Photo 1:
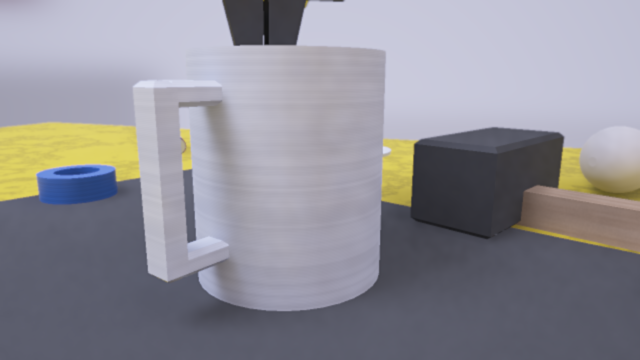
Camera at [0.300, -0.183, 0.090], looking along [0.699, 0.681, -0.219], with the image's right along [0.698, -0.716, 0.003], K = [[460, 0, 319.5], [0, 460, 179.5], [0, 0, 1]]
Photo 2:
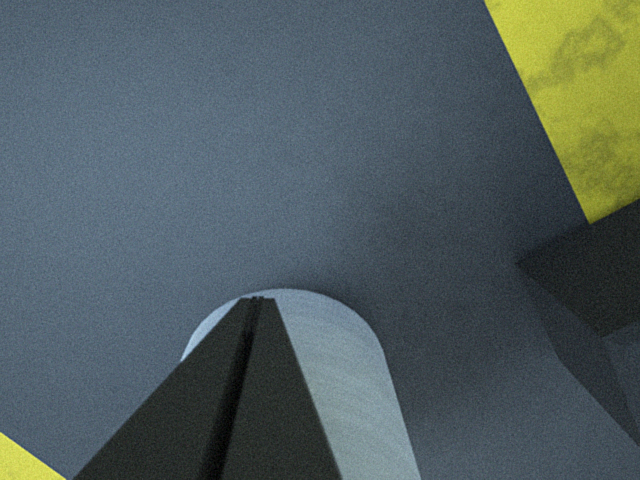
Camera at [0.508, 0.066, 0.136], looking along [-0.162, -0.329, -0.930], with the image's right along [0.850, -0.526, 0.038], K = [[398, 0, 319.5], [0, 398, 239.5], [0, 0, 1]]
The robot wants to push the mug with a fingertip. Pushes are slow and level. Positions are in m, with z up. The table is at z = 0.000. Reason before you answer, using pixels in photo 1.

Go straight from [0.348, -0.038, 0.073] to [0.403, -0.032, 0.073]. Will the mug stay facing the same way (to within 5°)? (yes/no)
Center of mass: [279, 183]
Path: [80, 135] to [226, 121]
Looking along the push, its line passes 0.001 m right of the center of mass.
That leaves almost no lever to turn it.
Answer: yes
